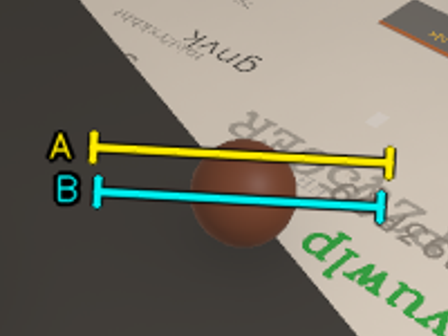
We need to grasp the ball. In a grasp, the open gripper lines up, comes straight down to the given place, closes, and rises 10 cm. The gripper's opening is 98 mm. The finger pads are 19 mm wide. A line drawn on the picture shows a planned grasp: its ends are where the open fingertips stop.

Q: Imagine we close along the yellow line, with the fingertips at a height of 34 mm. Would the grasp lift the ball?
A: No
